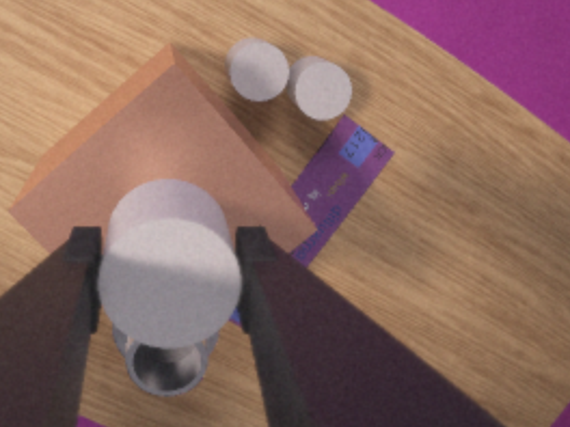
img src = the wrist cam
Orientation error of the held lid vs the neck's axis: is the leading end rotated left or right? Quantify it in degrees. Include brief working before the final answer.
Leading end at (167, 236)
20 mm back along its center line: (169, 271)
If it were straight, that would be at (169, 271)
The difference has a component of 0.0 px left
At about 4.98 px/mm, that's 0.0 / 4.98 = 0.0 mm
Its rear end leans asin(0.0 / 20) = 0° that way
Final answer: 0 deg
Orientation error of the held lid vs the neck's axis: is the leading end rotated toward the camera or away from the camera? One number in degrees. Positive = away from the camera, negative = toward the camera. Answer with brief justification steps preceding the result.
If it were straight, the held lid would be seen about 21° from end-on
It's seen about 21° from end-on
Its rear end leans 21 - 21 = 0°
Final answer: 0
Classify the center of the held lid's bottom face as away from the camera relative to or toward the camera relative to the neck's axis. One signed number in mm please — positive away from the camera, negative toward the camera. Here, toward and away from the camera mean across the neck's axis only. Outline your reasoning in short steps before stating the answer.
Leading end at (167, 236), neck at (166, 362)
Gap along the axis ≈ 2.9 mm
Pushed straight on, it lands at (167, 232)
Its miss has a component of 130.5 px toward the camera
Scale that way ≈ 3.75 px/mm
Offset = 130.5 / 3.75 = 34.8 mm
Final answer: -34.8
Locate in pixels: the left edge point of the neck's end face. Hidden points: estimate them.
(127, 363)
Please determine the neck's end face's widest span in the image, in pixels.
80 px
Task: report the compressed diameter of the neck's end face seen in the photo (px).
67 px
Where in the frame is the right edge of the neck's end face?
(206, 361)
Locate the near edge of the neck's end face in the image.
(165, 328)
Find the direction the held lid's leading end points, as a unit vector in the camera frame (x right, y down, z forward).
[0.00, -0.32, 0.95]
